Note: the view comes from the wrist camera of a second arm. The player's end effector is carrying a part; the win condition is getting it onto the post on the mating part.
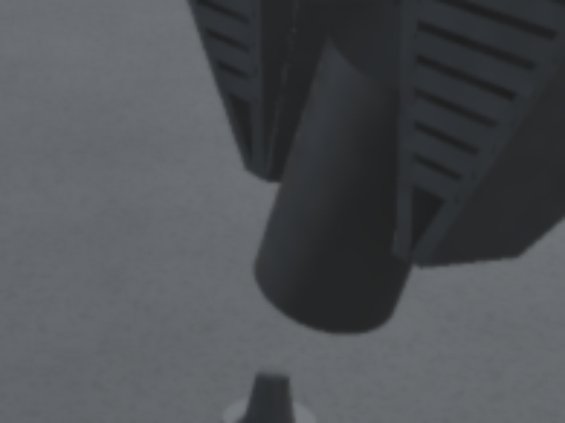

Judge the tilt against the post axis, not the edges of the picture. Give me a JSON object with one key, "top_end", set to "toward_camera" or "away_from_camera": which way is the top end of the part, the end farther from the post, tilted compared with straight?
{"top_end": "toward_camera"}

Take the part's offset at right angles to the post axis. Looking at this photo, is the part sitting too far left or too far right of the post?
It's sitting too far right.

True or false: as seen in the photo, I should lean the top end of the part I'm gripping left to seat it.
True
